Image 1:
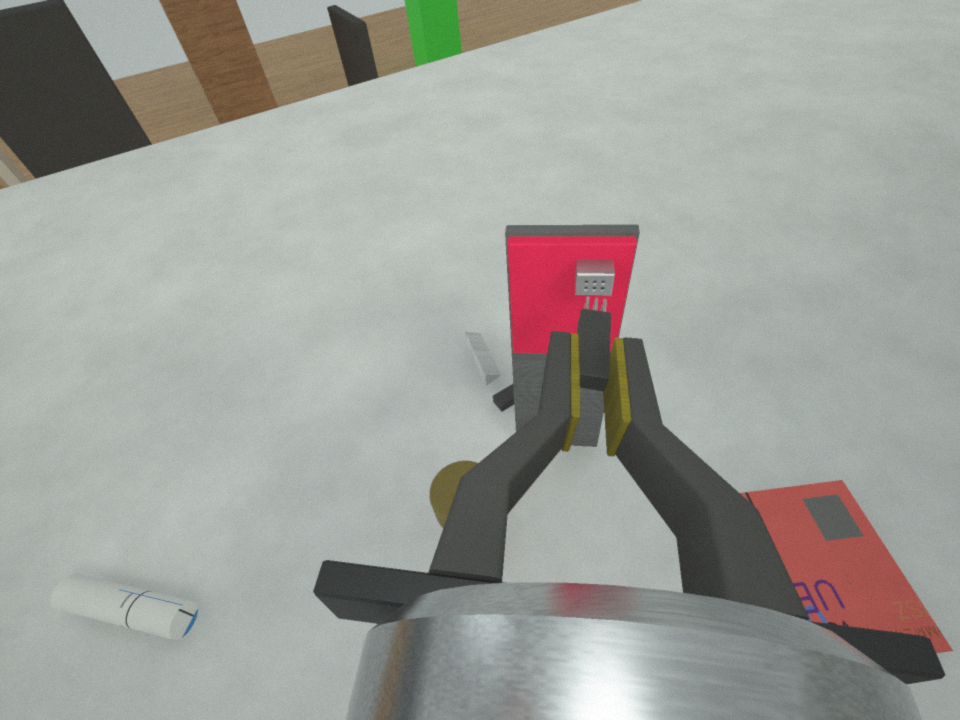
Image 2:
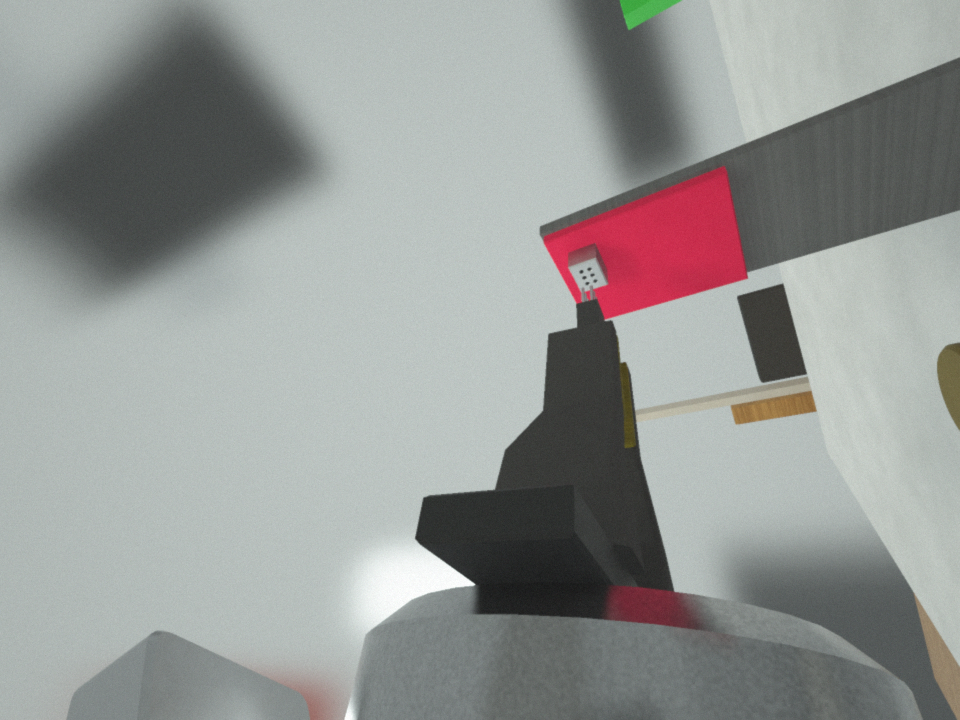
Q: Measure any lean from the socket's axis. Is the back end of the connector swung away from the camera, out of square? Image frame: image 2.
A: Yes
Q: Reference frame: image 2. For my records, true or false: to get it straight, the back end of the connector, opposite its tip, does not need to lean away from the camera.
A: True
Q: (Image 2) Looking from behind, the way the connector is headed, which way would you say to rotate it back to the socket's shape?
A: Counterclockwise.
